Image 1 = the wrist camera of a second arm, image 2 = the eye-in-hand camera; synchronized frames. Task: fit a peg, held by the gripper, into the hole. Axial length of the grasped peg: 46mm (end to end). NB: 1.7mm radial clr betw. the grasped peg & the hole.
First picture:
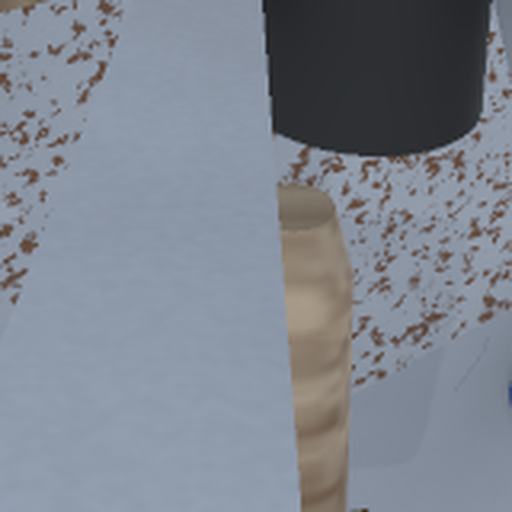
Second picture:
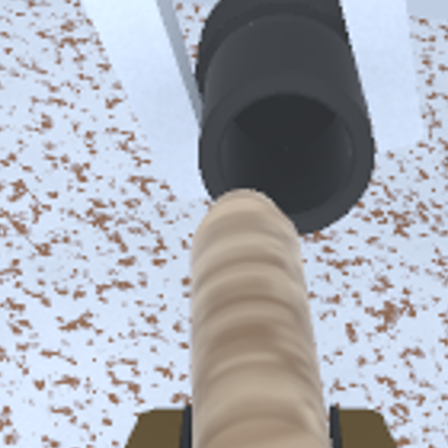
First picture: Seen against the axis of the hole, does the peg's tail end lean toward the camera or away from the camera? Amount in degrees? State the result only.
away, 3 degrees

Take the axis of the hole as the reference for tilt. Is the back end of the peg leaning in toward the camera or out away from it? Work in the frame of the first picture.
away

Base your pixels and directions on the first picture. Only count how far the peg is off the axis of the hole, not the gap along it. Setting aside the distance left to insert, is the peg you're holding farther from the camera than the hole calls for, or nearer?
Farther

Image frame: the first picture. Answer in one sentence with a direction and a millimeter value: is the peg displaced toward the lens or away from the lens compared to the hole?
It is displaced 1 mm away from the lens.

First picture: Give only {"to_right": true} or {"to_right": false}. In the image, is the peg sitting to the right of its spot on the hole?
{"to_right": false}

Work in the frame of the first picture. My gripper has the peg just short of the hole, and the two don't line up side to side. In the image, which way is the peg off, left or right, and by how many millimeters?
Left, 5 mm
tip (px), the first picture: (291, 206)
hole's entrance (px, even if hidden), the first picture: (361, 102)
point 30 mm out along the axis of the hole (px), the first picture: (341, 410)
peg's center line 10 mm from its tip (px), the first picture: (289, 305)
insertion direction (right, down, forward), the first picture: [0.03, -0.96, -0.28]
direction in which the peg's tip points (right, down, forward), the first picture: [-0.01, -0.95, -0.33]
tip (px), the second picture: (243, 222)
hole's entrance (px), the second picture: (286, 157)
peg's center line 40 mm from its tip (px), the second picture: (260, 439)
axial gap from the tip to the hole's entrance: 11 mm
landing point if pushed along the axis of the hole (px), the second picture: (244, 182)
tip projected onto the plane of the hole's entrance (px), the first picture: (297, 91)
